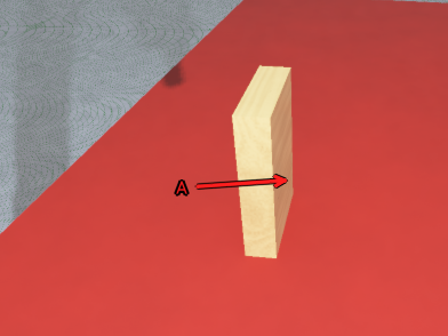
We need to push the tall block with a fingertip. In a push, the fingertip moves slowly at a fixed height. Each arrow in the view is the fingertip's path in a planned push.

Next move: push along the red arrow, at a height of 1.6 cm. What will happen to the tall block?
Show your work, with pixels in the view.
The push goes from [197, 186] to [284, 180].
In the view, it goes mostly right.
The center of mass is at [268, 162]. Projected to the push's height, it's at [270, 202].
The push's line passes above the center of mass.
Pushing right, above the center of mass, turns it clockwise.
Answer: It slides, and turns clockwise by about 25° (seen from above).
